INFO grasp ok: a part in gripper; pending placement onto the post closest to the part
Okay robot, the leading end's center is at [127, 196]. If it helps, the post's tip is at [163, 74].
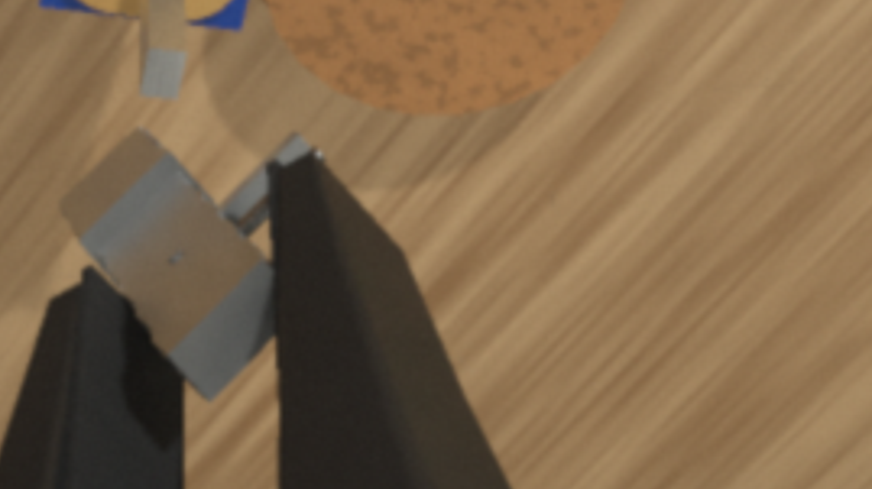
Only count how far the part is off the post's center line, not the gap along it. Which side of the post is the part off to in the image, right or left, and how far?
Left, 3.9 mm

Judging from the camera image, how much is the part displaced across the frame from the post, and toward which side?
3.9 mm toward the left
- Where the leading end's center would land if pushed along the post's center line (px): [128, 78]

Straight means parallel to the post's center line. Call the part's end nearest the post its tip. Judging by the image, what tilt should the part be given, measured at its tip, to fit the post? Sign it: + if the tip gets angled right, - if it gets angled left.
9°

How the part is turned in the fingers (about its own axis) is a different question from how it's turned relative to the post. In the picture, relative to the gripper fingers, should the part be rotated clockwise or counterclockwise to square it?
It should be rotated clockwise.

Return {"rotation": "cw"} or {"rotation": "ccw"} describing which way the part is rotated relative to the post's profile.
{"rotation": "cw"}
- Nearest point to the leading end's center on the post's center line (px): [165, 191]

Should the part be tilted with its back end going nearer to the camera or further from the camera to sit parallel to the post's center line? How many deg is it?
32° further

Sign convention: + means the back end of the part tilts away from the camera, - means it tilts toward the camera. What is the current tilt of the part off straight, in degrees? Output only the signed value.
-32
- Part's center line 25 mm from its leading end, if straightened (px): [125, 395]
